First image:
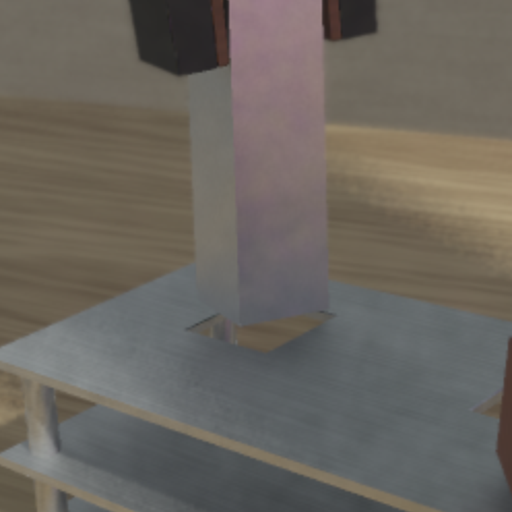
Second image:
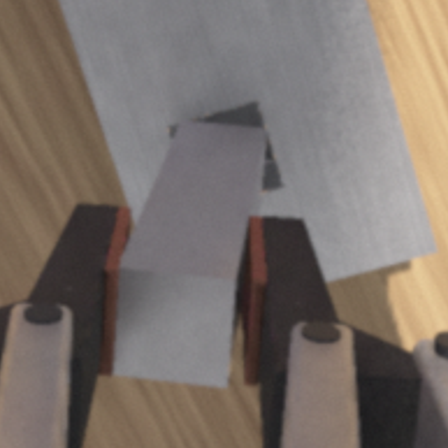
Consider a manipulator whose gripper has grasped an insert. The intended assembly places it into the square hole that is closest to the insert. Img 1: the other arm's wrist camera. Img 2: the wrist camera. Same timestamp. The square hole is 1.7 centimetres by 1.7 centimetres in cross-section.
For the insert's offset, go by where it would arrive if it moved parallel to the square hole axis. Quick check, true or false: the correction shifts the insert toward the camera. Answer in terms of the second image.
True
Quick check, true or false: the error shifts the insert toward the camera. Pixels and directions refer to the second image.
False
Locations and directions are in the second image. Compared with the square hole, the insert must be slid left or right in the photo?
Right
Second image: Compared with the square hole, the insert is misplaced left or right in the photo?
Left
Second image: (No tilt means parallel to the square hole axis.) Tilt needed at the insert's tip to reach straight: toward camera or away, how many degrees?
Away, 2°
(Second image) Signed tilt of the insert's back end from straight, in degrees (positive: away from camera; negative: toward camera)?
+2°
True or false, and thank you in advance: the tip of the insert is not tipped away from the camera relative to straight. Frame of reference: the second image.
True
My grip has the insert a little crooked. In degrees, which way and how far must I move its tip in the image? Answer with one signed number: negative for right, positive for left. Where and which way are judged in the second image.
4°
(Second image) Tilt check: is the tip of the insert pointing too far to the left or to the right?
right
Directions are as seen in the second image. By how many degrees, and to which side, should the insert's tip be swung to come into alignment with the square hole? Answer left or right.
4 degrees, left
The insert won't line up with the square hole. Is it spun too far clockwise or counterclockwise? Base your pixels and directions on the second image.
It's spun 21° too far clockwise.
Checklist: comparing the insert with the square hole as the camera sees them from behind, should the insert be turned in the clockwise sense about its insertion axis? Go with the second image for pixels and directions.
No
